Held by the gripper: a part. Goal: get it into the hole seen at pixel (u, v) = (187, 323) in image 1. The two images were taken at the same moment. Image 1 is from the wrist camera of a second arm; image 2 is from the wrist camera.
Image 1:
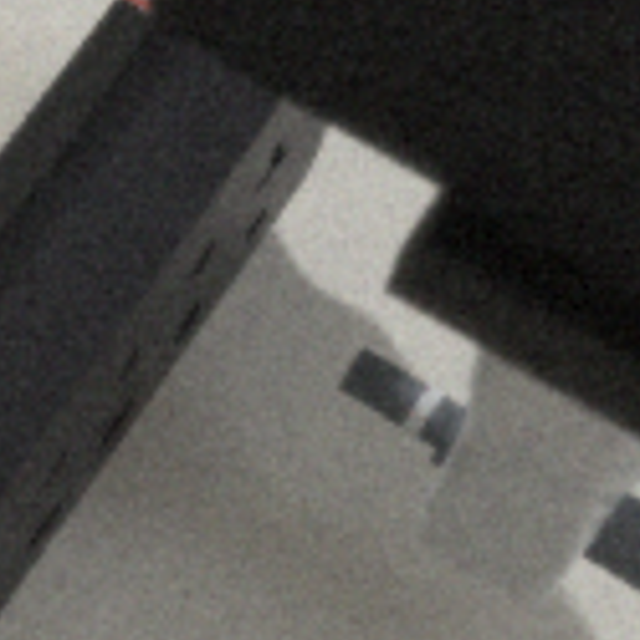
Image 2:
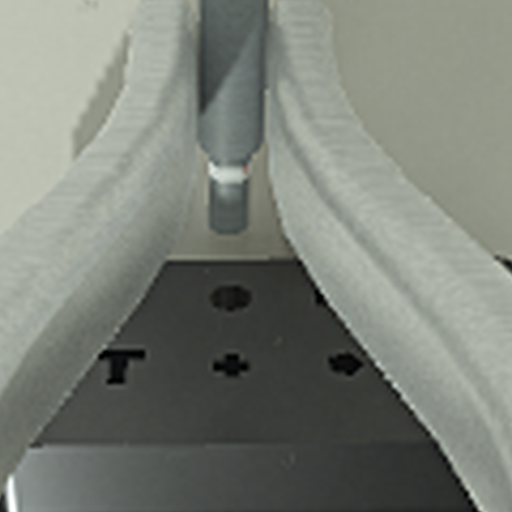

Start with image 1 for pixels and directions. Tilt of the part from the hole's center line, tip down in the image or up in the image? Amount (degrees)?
1° up

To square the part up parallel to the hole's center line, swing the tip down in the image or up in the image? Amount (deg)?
1° down

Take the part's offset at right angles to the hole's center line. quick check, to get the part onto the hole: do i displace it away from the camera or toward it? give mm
away from the camera, 7.9 mm

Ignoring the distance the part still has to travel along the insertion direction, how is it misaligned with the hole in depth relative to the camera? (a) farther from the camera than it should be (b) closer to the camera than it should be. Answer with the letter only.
b

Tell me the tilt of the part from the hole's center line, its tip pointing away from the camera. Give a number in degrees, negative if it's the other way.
1
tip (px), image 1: [352, 367]
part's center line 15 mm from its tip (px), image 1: [486, 450]
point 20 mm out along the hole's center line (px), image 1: [360, 425]
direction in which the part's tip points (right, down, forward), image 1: [-0.82, -0.54, 0.16]
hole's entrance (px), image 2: [230, 297]
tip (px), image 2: [228, 224]
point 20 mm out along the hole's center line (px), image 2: [229, 161]
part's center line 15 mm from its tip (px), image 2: [231, 110]
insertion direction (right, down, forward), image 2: [0.00, 0.85, 0.52]
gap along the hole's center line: 17.1 mm
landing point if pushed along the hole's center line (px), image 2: [229, 342]
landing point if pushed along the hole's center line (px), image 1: [199, 279]

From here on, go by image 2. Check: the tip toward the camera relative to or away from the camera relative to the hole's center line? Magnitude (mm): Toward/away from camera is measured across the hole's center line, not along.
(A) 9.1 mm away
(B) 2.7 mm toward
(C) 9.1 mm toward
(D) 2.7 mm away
C
